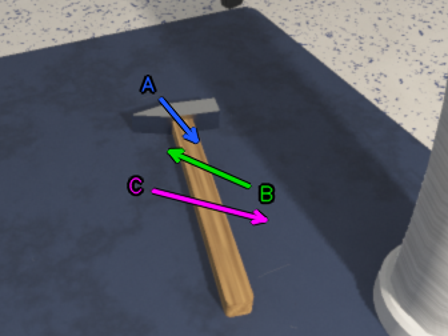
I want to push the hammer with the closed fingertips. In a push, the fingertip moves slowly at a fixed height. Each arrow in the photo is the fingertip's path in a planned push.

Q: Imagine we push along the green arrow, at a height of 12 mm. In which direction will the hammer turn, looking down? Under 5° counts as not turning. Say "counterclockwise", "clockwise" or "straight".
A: clockwise
